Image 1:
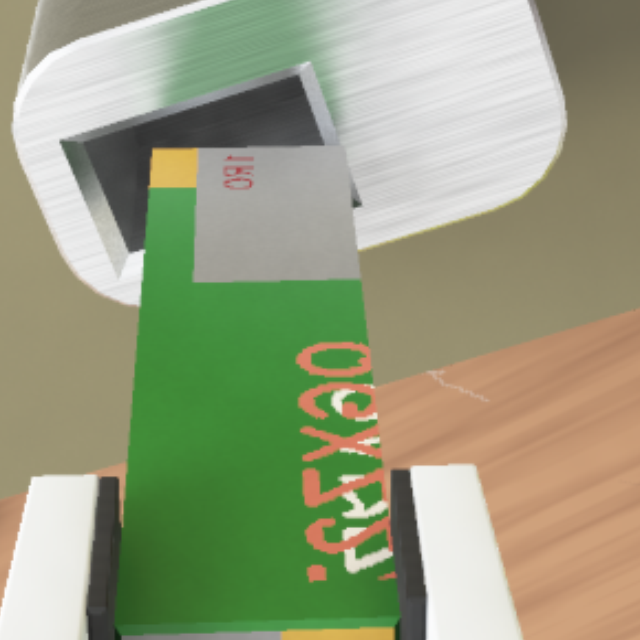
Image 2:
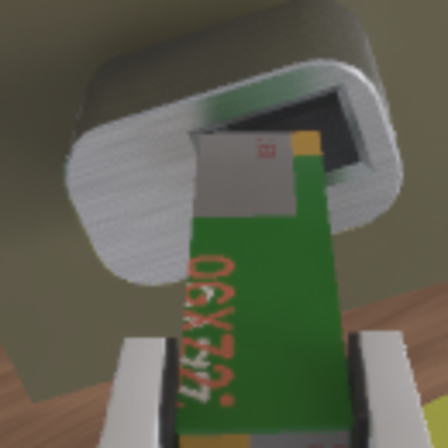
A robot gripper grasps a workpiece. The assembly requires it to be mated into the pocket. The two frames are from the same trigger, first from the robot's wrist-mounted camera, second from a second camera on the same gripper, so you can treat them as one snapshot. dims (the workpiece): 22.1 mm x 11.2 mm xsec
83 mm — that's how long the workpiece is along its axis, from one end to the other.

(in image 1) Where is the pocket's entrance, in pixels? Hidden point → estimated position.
(212, 173)
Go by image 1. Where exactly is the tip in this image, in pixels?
(249, 188)
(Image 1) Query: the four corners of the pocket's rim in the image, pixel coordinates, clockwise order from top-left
(81, 149), (299, 81), (341, 196), (128, 262)
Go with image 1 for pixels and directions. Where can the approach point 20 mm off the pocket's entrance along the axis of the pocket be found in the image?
(210, 258)
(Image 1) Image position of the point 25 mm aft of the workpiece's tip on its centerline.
(251, 299)
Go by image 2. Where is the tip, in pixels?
(259, 158)
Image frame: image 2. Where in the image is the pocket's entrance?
(282, 152)
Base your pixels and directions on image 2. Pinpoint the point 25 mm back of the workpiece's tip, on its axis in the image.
(260, 227)
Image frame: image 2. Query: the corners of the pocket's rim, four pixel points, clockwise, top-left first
(201, 137), (337, 95), (362, 166), (229, 207)
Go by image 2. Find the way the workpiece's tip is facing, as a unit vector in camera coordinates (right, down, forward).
[-0.05, -0.40, 0.92]
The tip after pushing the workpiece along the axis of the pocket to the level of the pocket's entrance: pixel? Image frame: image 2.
(259, 150)
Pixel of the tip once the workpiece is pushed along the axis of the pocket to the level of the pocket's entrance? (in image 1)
(249, 176)
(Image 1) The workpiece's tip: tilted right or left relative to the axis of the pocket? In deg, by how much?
0°
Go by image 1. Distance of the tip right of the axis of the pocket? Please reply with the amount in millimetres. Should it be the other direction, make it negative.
4
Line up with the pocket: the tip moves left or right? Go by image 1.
Left
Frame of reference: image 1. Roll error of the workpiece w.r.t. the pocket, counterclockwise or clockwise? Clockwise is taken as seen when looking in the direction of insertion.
Clockwise
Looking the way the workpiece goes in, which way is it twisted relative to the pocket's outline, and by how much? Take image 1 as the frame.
Clockwise, 18°
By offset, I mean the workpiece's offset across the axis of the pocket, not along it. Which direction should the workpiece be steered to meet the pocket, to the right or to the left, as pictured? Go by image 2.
It should be steered to the right.
